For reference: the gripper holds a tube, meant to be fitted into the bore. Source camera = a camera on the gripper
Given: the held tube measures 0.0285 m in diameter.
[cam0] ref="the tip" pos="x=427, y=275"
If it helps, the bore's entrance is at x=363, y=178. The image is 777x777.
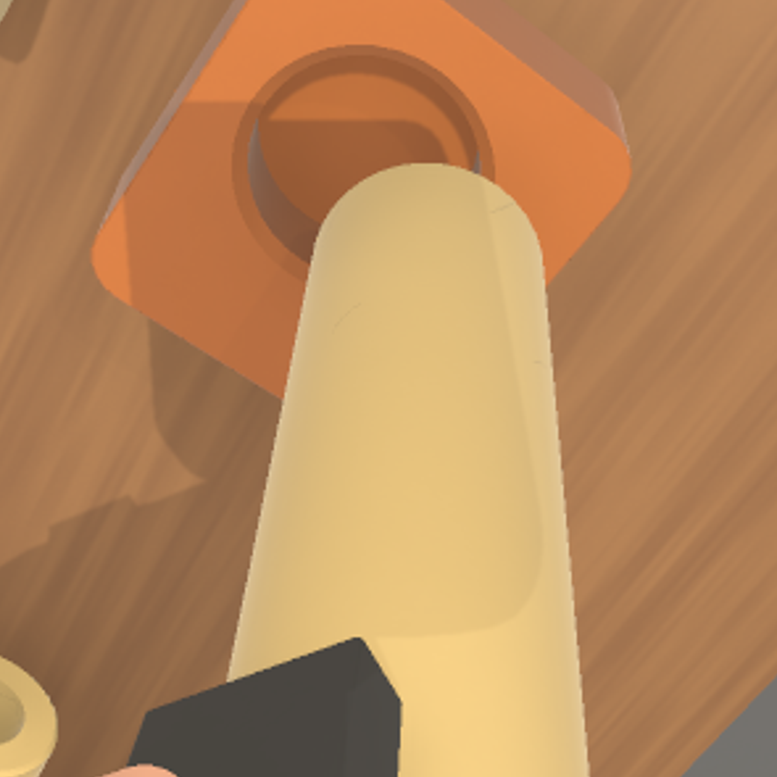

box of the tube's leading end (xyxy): [312, 163, 543, 378]
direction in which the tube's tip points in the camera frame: [0.00, -0.61, 0.80]
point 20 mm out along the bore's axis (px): x=355, y=248
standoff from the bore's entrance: 0.9 cm
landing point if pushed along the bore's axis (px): x=428, y=245
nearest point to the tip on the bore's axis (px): x=360, y=207
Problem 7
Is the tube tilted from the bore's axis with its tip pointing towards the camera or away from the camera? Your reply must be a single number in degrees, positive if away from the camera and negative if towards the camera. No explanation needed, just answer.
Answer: 1.4
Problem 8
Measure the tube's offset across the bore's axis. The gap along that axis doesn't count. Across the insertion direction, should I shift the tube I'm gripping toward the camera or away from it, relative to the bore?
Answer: I should shift it toward the camera.
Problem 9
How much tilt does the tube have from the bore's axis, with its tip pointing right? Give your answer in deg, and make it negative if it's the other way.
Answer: 0.7
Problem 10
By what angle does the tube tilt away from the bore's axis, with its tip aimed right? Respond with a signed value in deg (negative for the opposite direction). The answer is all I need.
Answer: 0.7
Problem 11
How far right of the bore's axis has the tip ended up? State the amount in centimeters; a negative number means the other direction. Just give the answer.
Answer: 0.9
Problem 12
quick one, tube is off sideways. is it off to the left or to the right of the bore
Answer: to the right
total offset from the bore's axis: 1.2 cm
